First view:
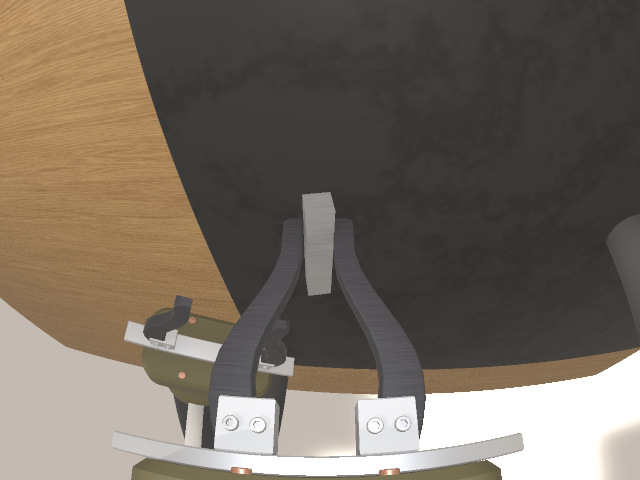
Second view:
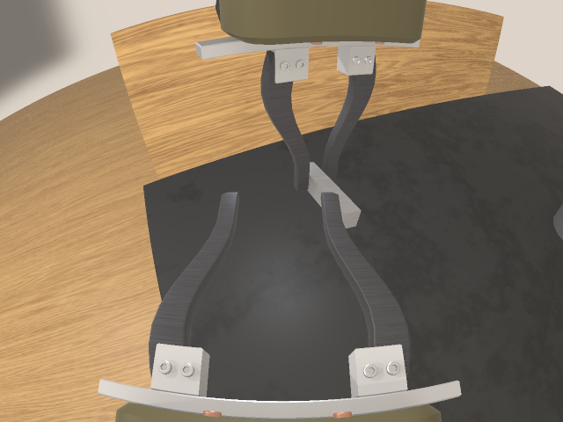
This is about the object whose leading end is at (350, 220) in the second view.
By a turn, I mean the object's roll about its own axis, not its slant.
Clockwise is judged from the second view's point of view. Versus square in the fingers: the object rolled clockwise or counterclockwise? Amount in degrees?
Clockwise, 8°
